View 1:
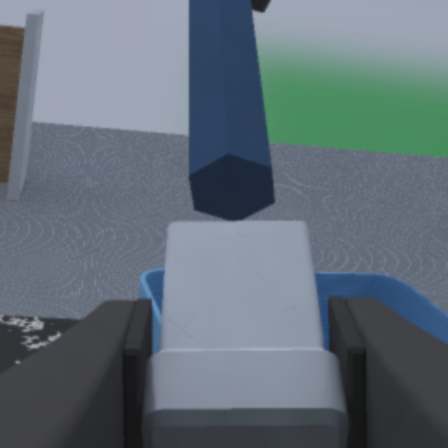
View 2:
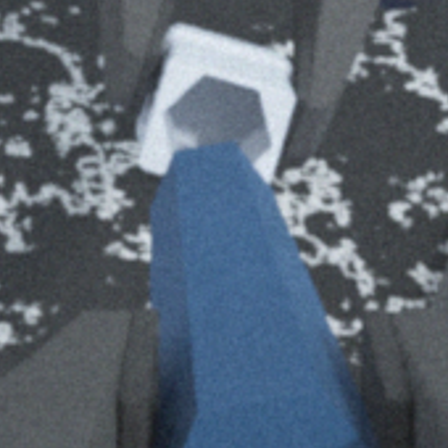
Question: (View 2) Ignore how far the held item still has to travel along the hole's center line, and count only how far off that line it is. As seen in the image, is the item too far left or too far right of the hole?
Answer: Too far left
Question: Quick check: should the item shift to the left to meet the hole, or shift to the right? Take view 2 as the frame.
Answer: It should shift to the right.
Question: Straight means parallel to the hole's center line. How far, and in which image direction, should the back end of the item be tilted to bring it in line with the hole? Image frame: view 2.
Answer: 2° to the left
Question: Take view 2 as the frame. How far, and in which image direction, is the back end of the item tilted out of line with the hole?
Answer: 2° to the right
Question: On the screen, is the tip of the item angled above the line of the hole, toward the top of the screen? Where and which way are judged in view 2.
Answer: No
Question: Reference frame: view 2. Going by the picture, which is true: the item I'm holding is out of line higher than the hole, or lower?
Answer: lower
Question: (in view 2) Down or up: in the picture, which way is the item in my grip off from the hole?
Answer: down
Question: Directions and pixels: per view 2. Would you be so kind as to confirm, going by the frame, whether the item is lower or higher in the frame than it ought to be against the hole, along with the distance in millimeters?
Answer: Lower, 5.0 mm
